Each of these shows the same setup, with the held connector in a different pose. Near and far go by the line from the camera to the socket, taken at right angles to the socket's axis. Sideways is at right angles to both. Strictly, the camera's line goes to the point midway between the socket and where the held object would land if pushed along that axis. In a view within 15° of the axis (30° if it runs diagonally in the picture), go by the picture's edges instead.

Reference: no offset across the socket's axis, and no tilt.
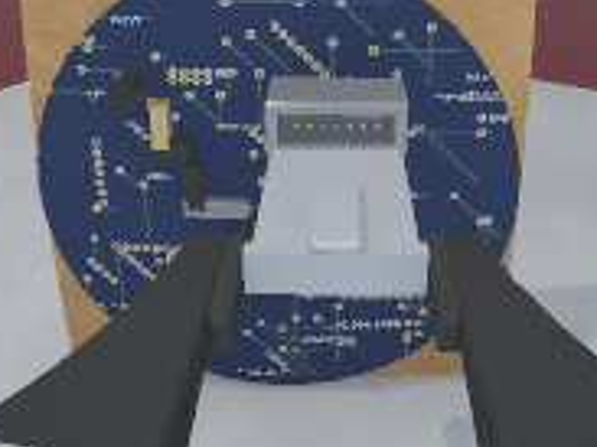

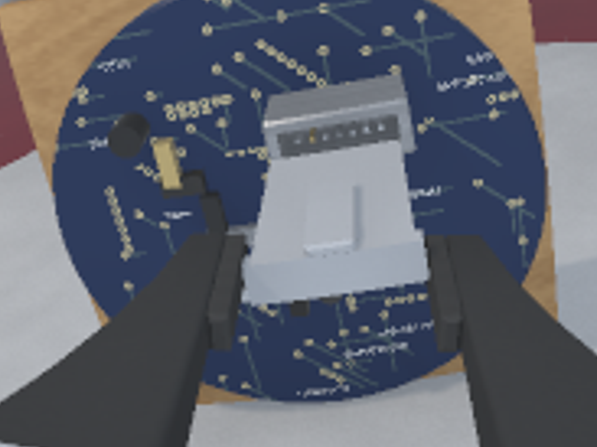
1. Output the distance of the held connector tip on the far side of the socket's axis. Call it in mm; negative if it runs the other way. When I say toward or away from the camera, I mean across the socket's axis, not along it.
0.0
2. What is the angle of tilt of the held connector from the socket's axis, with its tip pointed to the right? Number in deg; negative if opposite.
0
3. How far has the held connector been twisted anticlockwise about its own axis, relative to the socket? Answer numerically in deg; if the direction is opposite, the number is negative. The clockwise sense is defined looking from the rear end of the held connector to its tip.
0
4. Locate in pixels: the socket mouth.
(339, 139)
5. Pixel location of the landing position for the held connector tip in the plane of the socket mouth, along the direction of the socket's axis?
(338, 139)

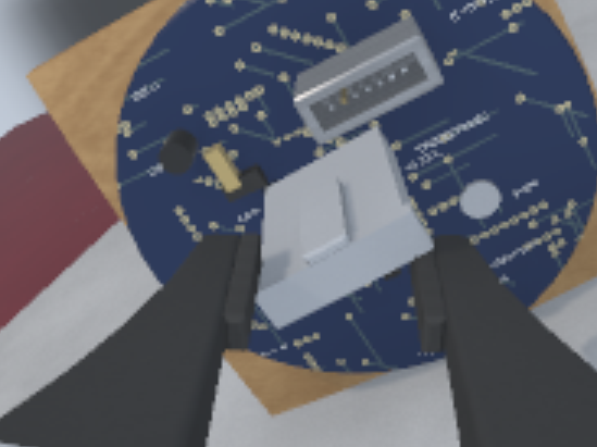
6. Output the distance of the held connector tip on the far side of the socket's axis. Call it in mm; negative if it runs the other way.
6.0
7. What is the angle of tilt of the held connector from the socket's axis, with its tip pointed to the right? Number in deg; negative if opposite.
-4
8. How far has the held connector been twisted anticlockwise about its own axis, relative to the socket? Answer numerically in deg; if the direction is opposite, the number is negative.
2
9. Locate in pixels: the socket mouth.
(368, 92)
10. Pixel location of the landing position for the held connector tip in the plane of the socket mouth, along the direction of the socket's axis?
(330, 132)

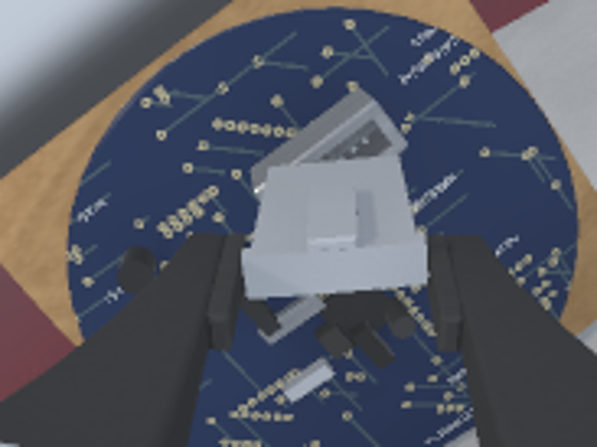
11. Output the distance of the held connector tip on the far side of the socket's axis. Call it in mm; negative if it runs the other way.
0.0
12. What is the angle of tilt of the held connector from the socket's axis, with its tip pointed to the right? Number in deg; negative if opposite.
10
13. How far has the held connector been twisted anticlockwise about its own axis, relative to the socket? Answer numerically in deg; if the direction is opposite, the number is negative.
-30
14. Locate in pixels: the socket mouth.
(332, 170)
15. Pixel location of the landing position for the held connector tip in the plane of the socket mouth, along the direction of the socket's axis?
(331, 169)

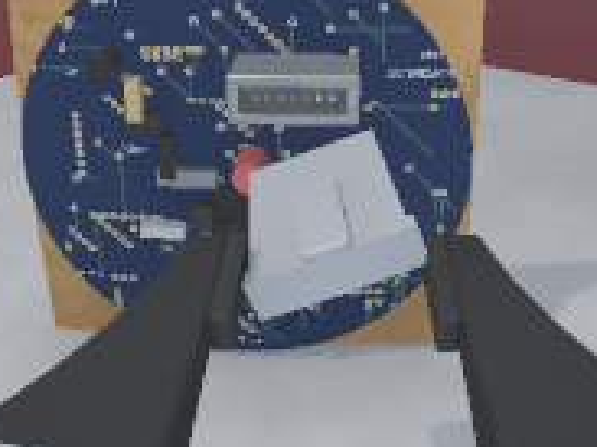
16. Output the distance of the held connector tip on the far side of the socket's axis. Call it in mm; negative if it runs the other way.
0.3
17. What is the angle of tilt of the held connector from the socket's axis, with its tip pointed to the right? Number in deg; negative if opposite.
-6
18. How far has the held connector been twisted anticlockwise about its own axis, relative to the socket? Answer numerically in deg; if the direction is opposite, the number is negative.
20
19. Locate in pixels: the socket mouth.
(293, 101)
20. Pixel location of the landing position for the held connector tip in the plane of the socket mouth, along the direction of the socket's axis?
(319, 106)

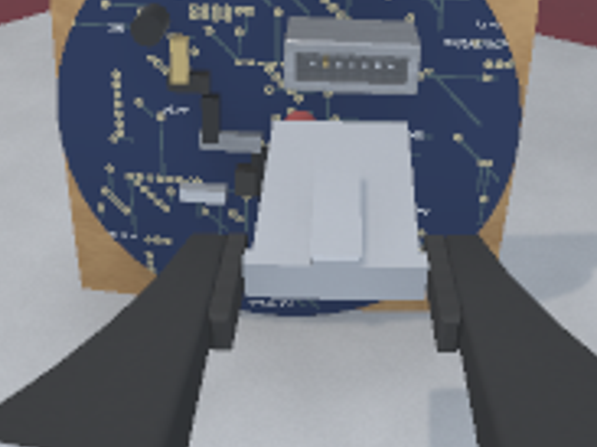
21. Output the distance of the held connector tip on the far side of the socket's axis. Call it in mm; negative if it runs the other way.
0.7
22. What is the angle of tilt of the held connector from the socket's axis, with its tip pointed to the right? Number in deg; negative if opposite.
1
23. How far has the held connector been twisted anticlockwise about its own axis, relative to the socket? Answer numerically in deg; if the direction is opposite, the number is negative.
2
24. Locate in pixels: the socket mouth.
(351, 69)
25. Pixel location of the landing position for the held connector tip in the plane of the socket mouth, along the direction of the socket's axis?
(340, 73)
